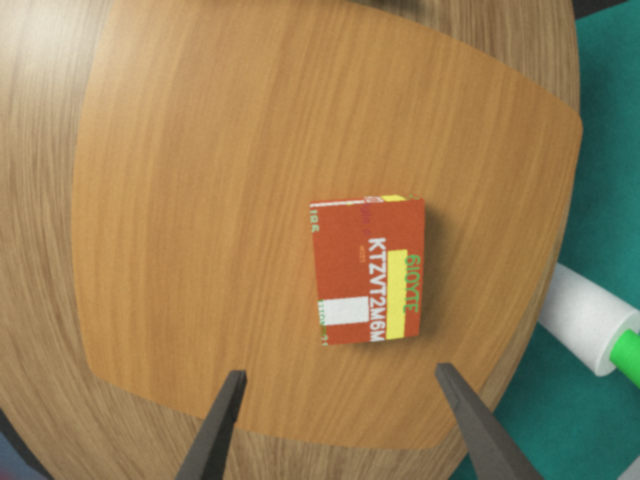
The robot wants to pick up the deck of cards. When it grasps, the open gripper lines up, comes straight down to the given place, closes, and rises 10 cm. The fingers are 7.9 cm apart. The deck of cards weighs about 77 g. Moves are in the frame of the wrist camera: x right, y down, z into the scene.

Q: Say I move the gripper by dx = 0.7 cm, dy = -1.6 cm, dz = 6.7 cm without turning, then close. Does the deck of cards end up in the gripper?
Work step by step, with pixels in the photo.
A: Open fingertips: (282, 304) and (409, 301)
Their height above the table: 1.1 cm
Way in: a finger hits the deck of cards at (413, 301).
Answer: No.

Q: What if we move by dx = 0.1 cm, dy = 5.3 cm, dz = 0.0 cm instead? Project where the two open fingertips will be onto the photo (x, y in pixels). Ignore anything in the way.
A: (258, 466) and (421, 459)

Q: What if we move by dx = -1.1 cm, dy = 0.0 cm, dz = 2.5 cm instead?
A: (237, 352) and (397, 350)

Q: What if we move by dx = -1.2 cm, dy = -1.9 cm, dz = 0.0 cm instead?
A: (216, 329) and (412, 327)
